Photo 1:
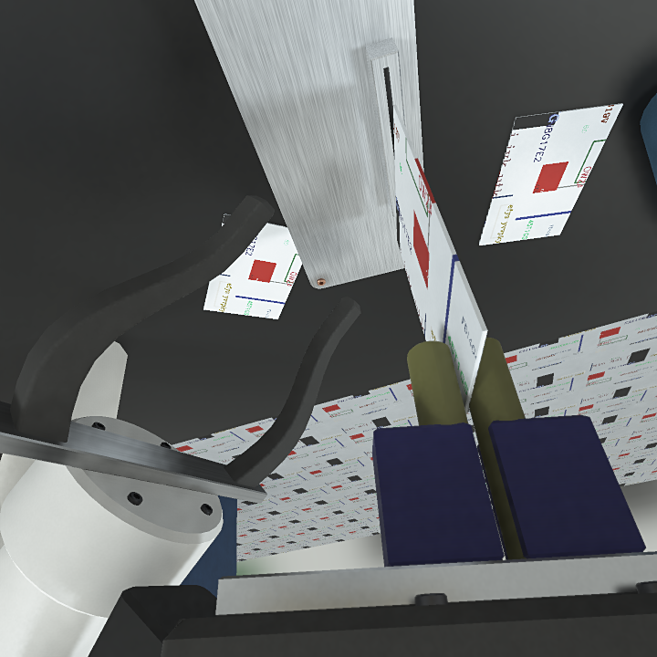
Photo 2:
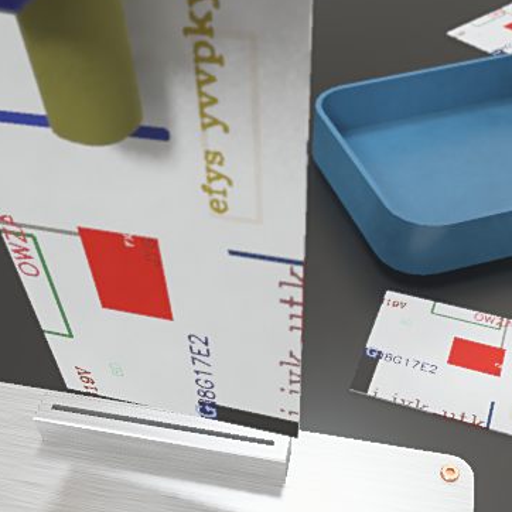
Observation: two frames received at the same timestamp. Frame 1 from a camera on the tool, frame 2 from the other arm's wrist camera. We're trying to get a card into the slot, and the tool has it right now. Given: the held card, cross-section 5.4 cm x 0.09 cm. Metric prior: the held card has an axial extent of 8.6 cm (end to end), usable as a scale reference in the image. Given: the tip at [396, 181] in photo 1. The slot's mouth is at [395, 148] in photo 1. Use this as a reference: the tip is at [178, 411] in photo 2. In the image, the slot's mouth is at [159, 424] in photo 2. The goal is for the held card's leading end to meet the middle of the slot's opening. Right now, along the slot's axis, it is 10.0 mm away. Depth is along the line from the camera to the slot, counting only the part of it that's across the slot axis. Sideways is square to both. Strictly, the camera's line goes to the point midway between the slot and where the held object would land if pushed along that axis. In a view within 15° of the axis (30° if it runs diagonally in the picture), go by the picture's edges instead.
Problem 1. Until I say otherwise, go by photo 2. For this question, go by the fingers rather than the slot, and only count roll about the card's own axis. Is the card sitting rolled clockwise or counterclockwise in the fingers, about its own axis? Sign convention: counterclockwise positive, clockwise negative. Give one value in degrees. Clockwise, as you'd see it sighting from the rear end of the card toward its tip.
+5

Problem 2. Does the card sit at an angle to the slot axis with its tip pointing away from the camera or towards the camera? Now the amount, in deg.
0 deg

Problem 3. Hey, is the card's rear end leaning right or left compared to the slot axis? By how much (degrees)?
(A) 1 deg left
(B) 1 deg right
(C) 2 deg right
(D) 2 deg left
D

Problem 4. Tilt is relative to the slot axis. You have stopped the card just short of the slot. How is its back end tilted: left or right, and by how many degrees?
Left, 2°

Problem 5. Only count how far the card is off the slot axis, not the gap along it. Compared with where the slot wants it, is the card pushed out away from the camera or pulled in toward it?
Pulled in

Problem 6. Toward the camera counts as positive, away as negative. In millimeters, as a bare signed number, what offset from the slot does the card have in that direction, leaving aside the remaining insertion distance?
4.7

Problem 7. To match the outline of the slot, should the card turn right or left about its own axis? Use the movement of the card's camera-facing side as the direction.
right

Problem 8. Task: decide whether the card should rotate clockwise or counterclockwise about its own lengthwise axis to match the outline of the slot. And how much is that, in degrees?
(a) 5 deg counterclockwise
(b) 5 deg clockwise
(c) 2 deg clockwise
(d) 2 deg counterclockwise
a
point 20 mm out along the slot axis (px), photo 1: [408, 182]
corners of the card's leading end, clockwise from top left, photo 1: [393, 109], [396, 108], [399, 237], [396, 237]
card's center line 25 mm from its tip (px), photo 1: [411, 228]
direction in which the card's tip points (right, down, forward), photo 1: [-0.09, -0.79, 0.61]
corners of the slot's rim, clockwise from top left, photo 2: [56, 404], [272, 440], [271, 446], [53, 409]
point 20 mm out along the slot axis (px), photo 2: [148, 369]
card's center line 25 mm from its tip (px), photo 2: [161, 333]
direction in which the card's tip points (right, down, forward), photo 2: [0.08, 0.59, 0.80]
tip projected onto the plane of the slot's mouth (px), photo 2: [182, 436]
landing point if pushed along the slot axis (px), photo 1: [390, 165]

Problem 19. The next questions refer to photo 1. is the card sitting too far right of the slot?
no

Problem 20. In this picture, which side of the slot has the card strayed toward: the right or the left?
It has strayed toward the left.
